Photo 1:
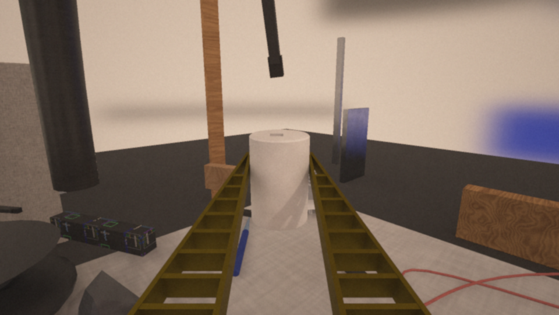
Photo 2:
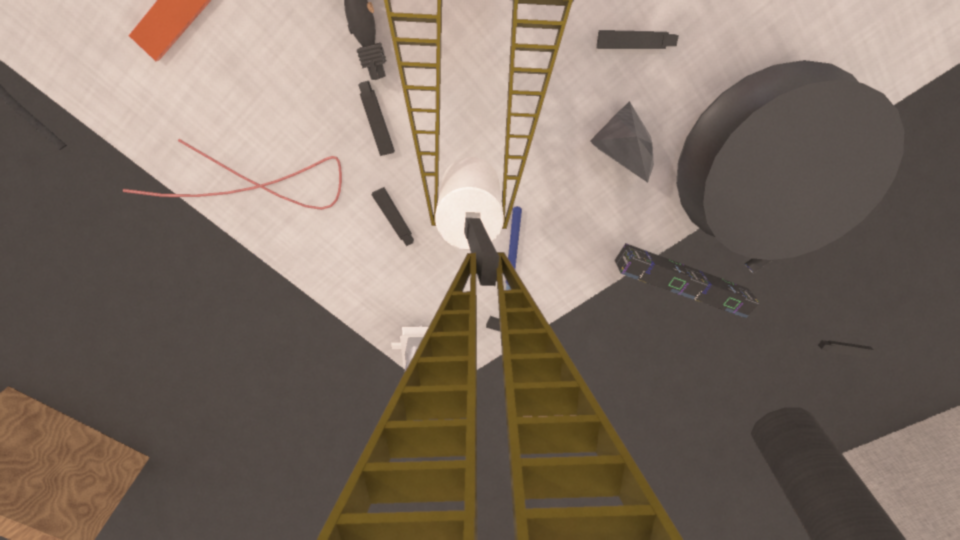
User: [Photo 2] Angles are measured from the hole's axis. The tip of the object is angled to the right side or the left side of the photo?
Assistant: It is angled to the left side.
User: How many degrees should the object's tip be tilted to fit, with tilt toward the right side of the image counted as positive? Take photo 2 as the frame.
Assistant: 7°
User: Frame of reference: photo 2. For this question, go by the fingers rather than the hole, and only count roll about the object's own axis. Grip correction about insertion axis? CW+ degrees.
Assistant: -8°
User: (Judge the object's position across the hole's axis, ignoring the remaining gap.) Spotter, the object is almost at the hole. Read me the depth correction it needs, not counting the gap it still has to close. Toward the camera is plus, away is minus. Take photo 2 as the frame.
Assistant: -10 mm
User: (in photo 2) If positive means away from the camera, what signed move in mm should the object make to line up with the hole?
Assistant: +10 mm
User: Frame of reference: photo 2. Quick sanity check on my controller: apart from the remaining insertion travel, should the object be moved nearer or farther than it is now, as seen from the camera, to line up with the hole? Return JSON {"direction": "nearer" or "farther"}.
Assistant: {"direction": "farther"}
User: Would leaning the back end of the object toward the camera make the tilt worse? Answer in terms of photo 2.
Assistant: Yes
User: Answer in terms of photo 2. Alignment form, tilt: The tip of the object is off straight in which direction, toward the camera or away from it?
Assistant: The tip is off straight by 7° away from the camera.
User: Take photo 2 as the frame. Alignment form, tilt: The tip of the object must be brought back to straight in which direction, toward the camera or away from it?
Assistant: The tip must be brought back 7° toward the camera.
